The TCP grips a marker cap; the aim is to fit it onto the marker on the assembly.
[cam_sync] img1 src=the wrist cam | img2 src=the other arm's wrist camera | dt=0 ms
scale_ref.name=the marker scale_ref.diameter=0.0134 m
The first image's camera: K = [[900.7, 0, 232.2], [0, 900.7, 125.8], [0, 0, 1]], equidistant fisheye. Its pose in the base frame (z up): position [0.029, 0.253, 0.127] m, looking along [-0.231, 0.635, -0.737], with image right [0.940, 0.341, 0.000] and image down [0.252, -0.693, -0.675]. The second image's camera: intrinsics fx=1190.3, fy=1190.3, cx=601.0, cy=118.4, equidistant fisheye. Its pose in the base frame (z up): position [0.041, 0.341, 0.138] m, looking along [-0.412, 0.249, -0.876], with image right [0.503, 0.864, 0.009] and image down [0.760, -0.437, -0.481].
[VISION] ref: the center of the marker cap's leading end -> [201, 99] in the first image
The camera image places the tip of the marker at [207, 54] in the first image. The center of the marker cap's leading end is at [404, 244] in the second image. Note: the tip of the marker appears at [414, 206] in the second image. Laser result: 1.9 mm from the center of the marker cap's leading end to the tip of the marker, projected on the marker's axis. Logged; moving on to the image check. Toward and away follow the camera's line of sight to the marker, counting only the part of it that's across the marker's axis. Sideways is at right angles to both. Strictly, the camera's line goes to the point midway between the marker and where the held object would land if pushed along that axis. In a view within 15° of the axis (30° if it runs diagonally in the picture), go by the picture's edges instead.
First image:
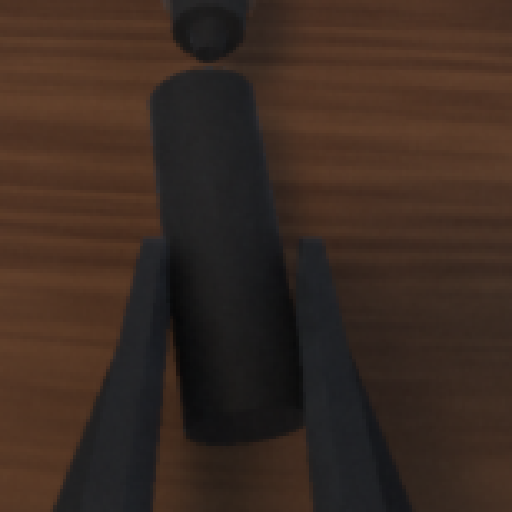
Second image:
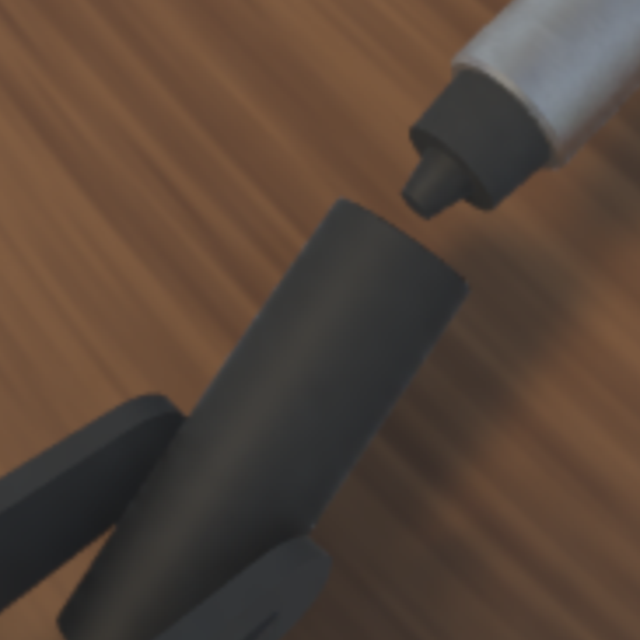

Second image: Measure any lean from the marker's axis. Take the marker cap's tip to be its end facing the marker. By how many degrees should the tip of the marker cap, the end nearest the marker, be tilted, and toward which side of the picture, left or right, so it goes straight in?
10° to the right
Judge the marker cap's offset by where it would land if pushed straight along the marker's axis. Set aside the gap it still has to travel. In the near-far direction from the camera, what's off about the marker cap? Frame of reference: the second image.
It's too far from the camera.
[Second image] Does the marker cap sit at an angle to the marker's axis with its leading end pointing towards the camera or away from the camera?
towards
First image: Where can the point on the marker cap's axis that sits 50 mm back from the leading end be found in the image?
[242, 389]
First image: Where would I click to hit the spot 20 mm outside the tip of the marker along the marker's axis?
[205, 149]
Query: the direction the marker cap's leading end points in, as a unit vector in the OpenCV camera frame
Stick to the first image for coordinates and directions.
[-0.13, -0.81, 0.56]
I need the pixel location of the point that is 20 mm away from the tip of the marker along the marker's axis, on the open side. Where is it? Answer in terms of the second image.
[277, 345]
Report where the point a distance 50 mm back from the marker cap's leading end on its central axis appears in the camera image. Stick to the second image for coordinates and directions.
[151, 621]
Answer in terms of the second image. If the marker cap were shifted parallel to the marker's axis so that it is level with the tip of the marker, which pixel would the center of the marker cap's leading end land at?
[416, 231]
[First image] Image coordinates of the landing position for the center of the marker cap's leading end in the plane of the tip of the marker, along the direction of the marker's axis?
[201, 91]
